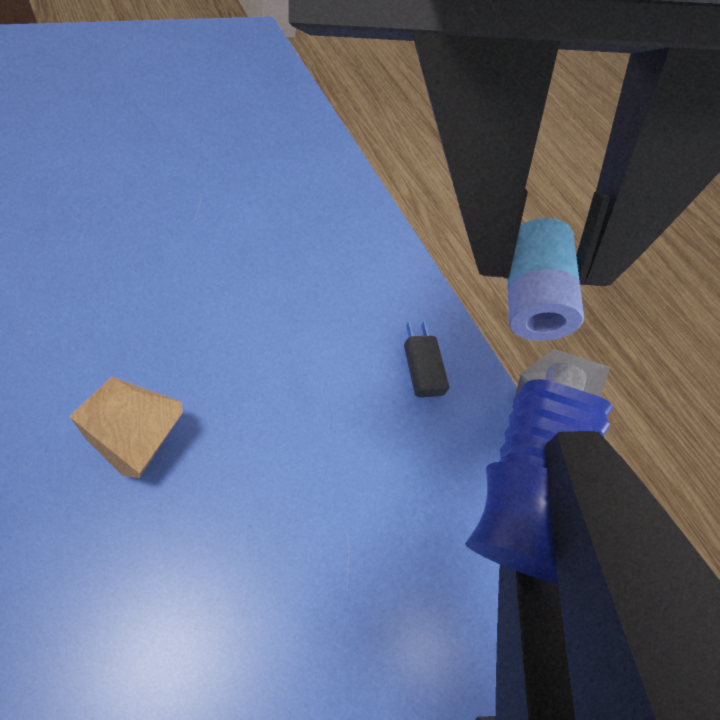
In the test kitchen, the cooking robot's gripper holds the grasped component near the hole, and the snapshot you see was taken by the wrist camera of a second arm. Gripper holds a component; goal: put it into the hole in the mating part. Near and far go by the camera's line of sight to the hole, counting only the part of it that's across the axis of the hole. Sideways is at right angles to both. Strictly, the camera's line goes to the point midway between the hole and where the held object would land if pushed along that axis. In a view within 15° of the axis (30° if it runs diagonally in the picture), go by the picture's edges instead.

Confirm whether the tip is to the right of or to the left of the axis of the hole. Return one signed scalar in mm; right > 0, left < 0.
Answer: 3.1
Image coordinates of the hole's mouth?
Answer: (545, 323)
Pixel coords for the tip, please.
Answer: (566, 372)
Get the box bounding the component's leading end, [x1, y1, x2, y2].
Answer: [547, 362, 586, 381]
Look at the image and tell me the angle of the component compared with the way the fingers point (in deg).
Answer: 24°
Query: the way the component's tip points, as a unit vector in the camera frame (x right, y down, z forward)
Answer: [0.36, -0.84, 0.40]
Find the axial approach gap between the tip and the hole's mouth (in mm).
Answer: 11.2 mm
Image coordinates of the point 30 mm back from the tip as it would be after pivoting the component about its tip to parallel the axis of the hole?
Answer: (582, 531)
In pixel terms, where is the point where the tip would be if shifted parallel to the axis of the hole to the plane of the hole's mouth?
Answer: (561, 324)
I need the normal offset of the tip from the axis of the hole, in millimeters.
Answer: 3.3 mm
